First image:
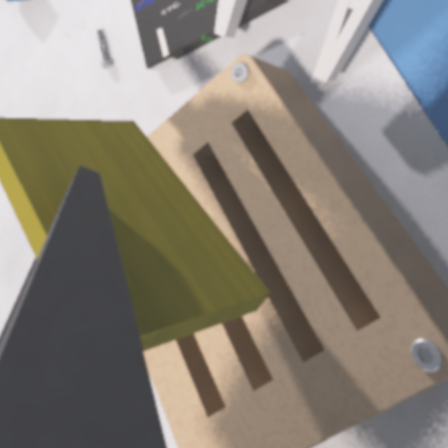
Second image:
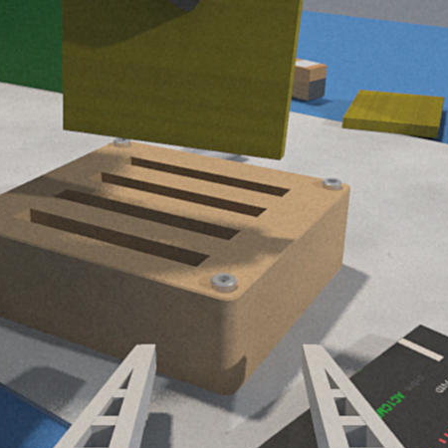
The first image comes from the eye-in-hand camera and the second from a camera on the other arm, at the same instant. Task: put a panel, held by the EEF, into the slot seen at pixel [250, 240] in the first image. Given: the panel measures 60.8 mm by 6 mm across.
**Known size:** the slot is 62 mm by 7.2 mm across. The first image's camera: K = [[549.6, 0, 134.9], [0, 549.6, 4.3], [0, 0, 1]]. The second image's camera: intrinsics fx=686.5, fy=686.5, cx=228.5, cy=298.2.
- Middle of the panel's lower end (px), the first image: (187, 202)
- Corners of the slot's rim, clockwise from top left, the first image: (192, 154), (208, 141), (325, 350), (303, 362)
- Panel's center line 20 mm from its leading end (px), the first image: (133, 209)
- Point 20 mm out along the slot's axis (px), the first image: (213, 244)
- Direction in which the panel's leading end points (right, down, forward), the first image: [0.73, 0.16, 0.66]
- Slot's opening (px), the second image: (142, 212)
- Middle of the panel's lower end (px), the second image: (171, 143)
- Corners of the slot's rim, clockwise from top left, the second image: (52, 196), (67, 188), (241, 230), (228, 240)
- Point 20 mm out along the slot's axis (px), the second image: (138, 147)
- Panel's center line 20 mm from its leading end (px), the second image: (176, 65)
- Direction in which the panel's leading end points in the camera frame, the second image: [-0.09, 0.91, 0.40]
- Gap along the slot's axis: 23.2 mm
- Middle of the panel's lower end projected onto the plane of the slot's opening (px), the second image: (174, 221)
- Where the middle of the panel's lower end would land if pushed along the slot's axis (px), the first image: (231, 202)
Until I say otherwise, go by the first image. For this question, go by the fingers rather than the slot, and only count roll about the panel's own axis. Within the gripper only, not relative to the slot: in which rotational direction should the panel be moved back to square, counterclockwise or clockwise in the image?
Counterclockwise
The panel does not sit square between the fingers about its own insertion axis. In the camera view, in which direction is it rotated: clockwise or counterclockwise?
Clockwise
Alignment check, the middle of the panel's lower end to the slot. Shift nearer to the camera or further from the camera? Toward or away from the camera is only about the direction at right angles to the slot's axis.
Nearer
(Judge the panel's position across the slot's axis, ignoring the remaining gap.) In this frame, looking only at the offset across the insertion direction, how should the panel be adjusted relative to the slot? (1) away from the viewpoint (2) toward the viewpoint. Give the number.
2
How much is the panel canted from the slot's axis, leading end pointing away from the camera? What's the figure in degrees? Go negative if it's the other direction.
-8
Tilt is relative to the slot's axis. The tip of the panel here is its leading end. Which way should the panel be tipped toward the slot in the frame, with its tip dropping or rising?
dropping
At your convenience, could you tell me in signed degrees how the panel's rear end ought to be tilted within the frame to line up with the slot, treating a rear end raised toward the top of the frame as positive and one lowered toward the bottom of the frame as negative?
+4°
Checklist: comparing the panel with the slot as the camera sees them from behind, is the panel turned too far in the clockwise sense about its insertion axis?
No
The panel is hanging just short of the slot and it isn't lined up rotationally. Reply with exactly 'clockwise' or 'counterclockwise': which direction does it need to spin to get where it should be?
clockwise
